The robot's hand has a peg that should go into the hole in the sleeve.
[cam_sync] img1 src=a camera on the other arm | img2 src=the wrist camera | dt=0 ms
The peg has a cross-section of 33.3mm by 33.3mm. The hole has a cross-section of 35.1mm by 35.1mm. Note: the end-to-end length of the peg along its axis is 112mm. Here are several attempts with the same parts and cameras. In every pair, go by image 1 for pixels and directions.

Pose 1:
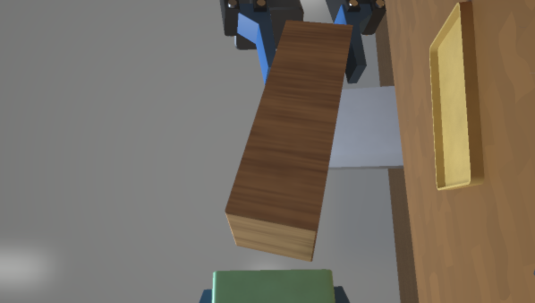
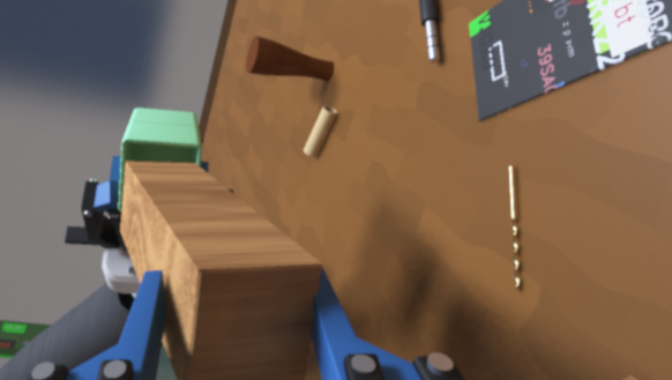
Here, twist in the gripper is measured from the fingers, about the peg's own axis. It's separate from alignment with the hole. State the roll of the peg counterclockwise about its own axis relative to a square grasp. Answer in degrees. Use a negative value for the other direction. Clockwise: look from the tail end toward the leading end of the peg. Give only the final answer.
-10

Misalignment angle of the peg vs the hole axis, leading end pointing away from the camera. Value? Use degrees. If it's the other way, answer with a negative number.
-7

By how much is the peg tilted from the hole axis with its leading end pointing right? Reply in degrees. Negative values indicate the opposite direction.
-14
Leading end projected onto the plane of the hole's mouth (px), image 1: [272, 277]
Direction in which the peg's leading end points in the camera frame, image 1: [-0.25, 0.83, -0.50]

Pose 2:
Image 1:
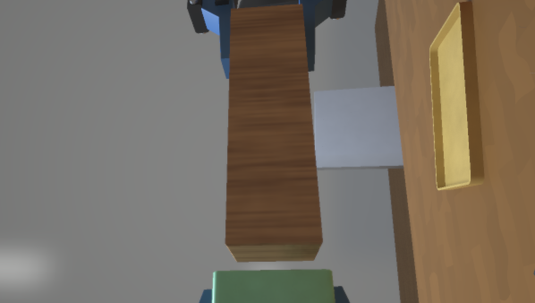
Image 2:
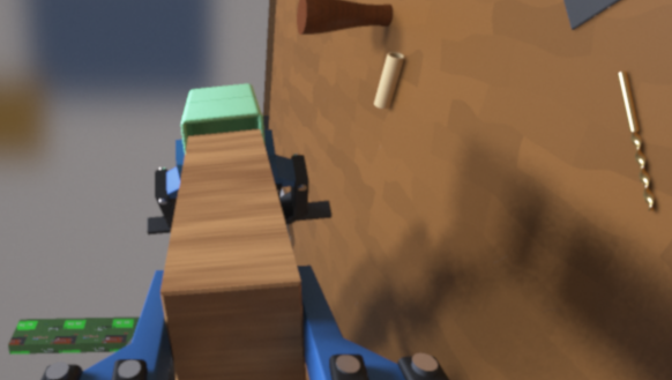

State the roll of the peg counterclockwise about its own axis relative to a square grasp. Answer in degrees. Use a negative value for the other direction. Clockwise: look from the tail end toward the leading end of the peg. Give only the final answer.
3

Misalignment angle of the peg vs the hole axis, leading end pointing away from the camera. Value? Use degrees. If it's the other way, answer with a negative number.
1

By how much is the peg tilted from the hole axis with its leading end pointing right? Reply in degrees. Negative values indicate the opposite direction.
0
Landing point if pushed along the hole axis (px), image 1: [275, 277]
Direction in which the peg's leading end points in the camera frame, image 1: [0.00, 0.92, -0.40]
